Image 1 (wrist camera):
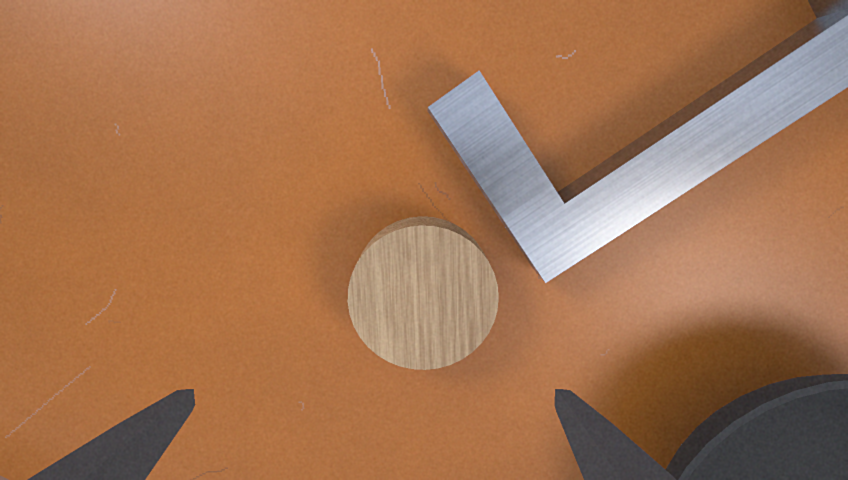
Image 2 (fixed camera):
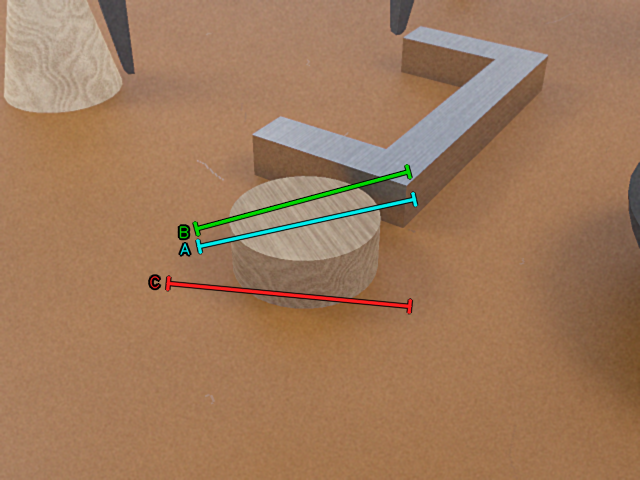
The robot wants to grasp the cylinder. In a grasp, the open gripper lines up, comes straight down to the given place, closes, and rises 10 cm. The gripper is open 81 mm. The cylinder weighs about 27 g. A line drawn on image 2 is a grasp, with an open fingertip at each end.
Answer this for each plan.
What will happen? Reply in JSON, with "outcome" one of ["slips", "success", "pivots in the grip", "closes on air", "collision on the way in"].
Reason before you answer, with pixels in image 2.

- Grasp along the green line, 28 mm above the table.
Open fingertips: [196, 228] and [408, 171]
Way in: clear.
Between the pads: nothing. They close 7 mm short of it.
Answer: {"outcome": "closes on air"}
